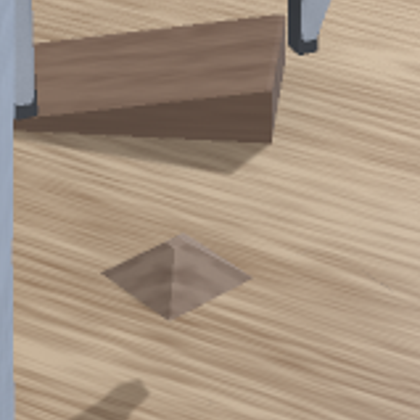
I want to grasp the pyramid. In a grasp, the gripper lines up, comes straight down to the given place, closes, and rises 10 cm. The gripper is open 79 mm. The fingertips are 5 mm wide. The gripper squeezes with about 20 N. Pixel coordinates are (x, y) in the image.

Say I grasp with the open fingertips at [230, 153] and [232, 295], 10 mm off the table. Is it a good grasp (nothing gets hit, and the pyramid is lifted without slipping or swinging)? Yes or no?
No
